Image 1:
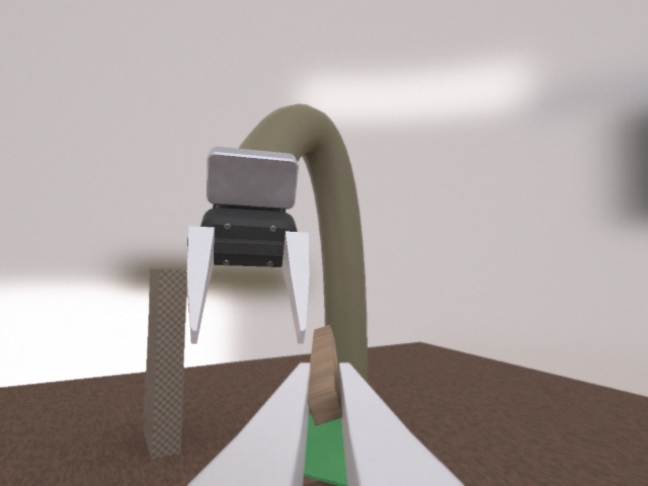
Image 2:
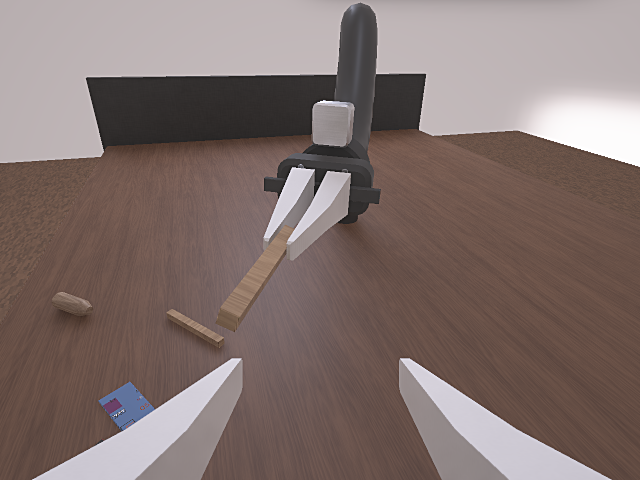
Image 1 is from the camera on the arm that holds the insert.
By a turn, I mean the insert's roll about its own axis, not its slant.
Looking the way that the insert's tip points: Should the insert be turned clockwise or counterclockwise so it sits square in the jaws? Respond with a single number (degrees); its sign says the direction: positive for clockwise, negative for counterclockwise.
18
